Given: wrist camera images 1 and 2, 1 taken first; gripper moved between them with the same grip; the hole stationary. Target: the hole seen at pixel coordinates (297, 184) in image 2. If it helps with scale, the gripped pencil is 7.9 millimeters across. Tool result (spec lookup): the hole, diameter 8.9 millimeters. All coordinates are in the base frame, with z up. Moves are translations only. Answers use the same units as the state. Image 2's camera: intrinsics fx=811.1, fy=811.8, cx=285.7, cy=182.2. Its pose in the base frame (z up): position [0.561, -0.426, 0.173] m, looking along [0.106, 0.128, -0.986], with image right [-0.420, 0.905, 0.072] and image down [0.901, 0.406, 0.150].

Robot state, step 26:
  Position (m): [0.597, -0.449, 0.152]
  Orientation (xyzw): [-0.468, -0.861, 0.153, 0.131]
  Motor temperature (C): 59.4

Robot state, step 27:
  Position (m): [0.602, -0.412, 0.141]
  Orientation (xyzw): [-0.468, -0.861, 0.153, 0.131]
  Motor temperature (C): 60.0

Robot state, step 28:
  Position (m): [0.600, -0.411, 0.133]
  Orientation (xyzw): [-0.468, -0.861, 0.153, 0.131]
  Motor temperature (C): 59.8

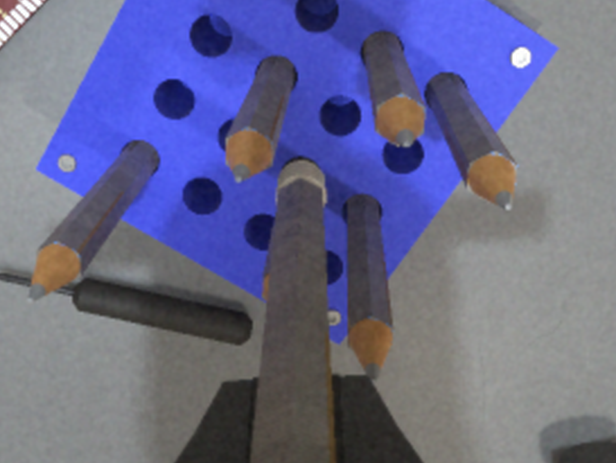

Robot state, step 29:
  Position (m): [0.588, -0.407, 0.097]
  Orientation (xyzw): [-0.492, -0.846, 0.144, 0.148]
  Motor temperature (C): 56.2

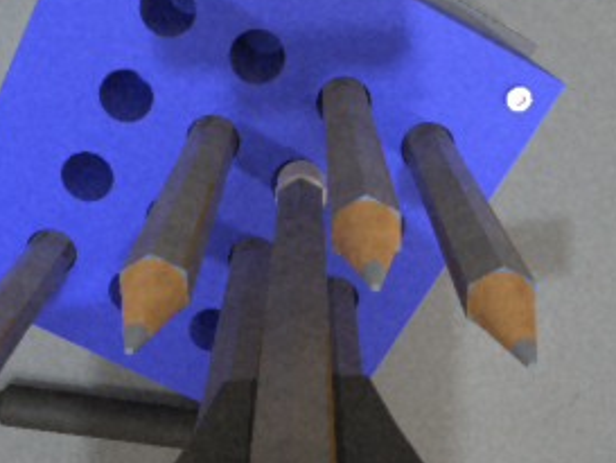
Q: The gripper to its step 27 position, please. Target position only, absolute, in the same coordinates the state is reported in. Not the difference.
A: [0.602, -0.412, 0.141]
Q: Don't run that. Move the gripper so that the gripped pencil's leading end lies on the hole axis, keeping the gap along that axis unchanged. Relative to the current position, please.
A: [0.001, 0.000, 0.000]
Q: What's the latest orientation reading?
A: [-0.492, -0.846, 0.144, 0.148]
